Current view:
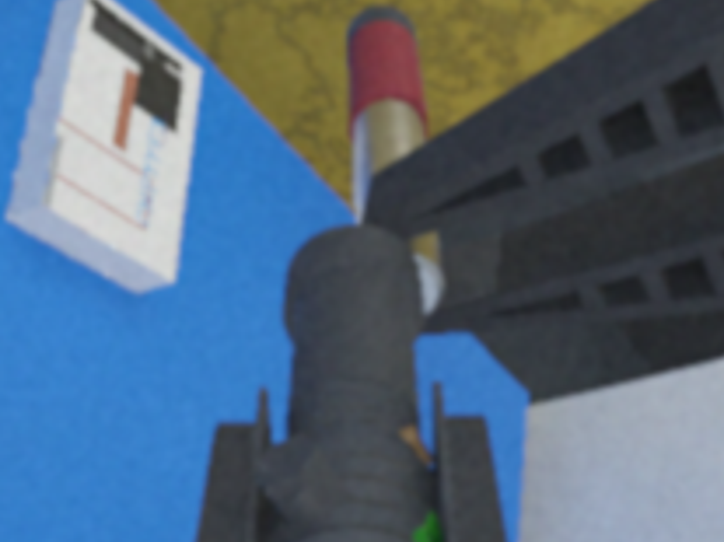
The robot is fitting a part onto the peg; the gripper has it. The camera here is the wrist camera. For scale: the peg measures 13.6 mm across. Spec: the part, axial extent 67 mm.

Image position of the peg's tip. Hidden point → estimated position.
(400, 293)

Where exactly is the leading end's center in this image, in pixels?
(353, 283)

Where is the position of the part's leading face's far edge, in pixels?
(356, 339)

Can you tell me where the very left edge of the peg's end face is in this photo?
(364, 295)

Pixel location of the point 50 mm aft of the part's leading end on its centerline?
(352, 503)

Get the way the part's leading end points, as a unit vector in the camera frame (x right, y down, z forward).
[0.03, -0.36, 0.93]

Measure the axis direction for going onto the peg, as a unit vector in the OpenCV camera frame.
[0.02, -0.42, 0.91]

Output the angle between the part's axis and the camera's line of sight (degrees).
31°

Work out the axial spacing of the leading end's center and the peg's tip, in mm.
0.8 mm

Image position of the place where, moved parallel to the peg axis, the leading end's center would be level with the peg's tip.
(353, 280)

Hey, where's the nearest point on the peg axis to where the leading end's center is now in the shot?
(401, 296)

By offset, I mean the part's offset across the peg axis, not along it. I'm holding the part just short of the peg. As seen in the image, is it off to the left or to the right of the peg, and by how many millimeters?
To the left, 7.2 mm

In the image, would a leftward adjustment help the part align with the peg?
No

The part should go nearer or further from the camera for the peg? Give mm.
Further, 2.9 mm.

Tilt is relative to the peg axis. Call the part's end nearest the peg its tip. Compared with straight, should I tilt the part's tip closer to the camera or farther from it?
Closer to the camera.

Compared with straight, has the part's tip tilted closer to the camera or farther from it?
Farther from the camera.

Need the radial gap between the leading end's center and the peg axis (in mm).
7.8 mm
